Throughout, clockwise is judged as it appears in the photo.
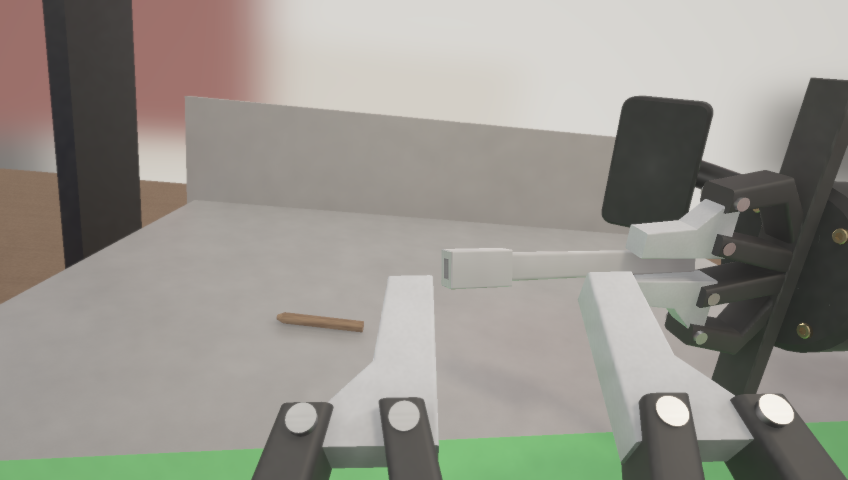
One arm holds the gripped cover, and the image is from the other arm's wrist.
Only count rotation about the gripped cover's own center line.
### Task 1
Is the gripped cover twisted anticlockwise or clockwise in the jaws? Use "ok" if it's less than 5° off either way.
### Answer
Anticlockwise
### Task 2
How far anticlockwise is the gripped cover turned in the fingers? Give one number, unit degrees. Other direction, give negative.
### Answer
+17
